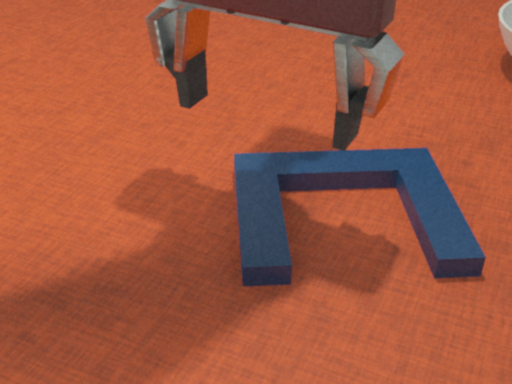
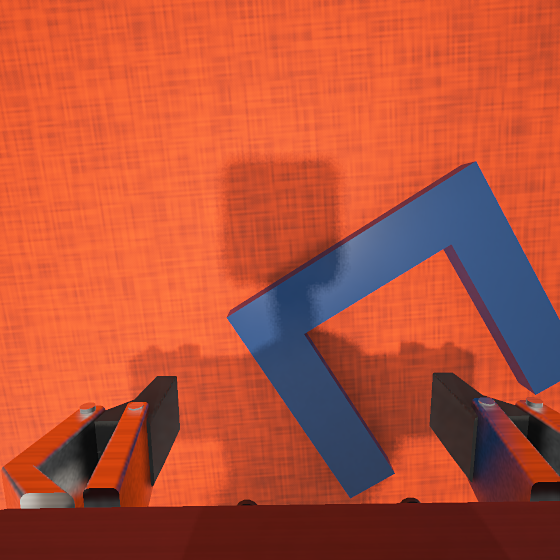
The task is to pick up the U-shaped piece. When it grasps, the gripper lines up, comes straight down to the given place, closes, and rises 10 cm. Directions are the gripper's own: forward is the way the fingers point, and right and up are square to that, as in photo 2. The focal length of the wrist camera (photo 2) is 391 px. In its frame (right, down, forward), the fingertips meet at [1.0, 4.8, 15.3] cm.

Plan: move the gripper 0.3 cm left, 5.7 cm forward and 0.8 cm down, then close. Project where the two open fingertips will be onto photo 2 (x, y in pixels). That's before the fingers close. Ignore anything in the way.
[199, 365] and [382, 362]

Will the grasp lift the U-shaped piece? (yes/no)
yes

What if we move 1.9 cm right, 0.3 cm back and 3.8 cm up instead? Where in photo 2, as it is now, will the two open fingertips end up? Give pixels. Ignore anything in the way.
[221, 311] and [491, 308]

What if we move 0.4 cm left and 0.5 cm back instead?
[165, 410] and [426, 406]

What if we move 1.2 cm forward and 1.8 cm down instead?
[188, 427] and [417, 424]

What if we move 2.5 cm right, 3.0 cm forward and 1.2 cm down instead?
[249, 395] and [458, 392]

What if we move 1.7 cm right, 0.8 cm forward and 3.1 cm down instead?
[226, 461] and [458, 458]

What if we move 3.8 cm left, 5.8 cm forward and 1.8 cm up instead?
[131, 319] and [318, 317]

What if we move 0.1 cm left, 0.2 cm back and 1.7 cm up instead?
[170, 364] and [432, 361]
